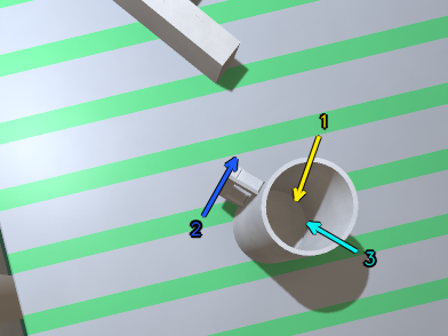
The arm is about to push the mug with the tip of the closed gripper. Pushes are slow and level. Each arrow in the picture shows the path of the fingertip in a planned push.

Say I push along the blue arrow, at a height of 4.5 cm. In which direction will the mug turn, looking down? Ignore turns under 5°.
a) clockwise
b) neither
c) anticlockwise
a
